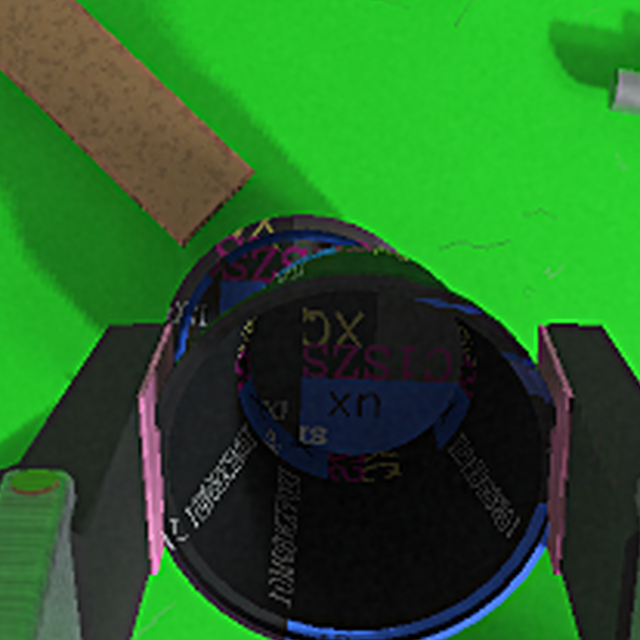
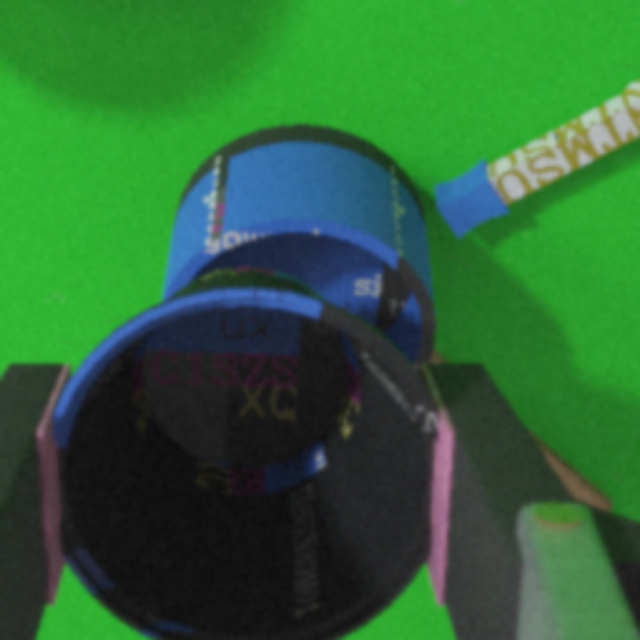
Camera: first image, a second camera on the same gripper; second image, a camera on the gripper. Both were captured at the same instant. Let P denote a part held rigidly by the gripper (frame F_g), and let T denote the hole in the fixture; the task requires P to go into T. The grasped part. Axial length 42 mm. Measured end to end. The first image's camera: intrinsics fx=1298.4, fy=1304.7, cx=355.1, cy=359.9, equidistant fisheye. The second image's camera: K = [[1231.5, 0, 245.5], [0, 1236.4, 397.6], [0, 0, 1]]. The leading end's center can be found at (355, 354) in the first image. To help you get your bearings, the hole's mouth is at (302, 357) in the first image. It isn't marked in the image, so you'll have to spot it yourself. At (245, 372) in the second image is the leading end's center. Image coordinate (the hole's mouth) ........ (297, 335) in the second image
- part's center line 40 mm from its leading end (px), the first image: (355, 471)
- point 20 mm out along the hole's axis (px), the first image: (303, 355)
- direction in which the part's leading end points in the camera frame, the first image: [0.00, -0.36, 0.93]
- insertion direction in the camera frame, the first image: [-0.04, 0.01, 1.00]
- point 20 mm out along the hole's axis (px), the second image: (295, 420)
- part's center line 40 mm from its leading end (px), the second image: (245, 479)
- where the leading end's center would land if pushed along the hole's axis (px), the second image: (248, 335)
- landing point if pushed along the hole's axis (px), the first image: (352, 355)
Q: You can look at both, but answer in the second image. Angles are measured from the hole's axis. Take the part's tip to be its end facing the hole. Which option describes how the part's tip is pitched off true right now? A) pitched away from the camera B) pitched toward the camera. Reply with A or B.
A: A
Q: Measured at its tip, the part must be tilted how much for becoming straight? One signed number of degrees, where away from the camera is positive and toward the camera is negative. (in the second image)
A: -21°
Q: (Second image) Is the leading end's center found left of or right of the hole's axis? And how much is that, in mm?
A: left, 7.8 mm
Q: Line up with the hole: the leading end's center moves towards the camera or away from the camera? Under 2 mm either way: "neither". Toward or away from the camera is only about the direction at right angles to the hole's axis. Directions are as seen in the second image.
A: neither
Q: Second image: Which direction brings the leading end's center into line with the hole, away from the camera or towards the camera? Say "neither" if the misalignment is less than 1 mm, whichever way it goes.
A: neither
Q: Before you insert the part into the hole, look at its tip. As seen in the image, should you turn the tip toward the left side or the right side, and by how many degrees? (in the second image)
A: The right side, 2 degrees
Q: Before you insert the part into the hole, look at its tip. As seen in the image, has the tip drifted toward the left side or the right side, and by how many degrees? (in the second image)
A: The left side, 2 degrees
